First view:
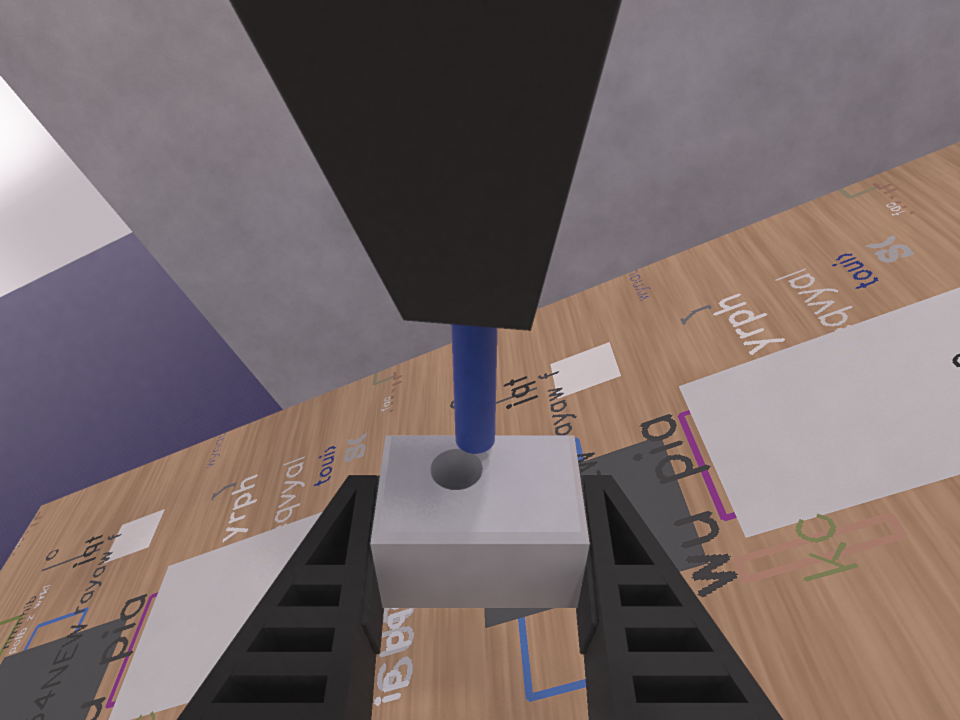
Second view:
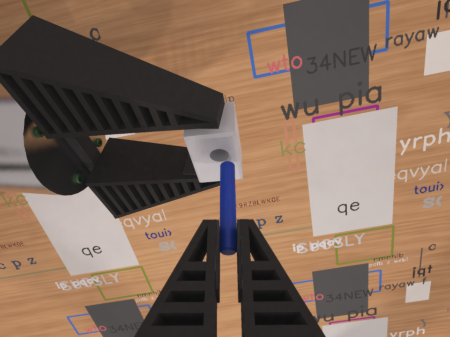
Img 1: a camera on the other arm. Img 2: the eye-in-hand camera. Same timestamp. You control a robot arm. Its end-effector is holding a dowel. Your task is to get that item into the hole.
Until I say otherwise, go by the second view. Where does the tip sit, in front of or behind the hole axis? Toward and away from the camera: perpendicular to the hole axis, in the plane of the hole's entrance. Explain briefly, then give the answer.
The second view: tip at [227, 164], hole at [219, 155]
The first view: tip at [475, 441], hole at [456, 468]
Let g be the gap along the axis, d the offset away from the second view's camera, and s the offset to the right in the second view
s ≈ 3.3 mm
In the second view it looks 3.8 mm out along the axis: 0.76 g + 0.65 d - 0.01 s = 3.8
In the first view it looks 3.0 mm across the axis (right is positive): 0.98 d + 0.2 s = 3.0
Solving: g = 3.0 mm, d = 2.4 mm
=> behind
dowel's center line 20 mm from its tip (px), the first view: [474, 340]
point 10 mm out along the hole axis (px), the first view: [454, 423]
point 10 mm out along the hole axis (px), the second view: [219, 174]
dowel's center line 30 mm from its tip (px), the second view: [228, 231]
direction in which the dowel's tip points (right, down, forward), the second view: [0.00, -0.79, 0.62]
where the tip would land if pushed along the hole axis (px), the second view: [227, 159]
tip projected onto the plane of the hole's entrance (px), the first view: [475, 454]
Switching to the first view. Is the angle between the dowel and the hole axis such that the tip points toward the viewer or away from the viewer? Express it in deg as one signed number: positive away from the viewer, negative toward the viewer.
0
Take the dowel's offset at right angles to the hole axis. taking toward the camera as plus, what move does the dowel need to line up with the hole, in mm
+2.8 mm
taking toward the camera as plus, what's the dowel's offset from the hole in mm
-2.8 mm
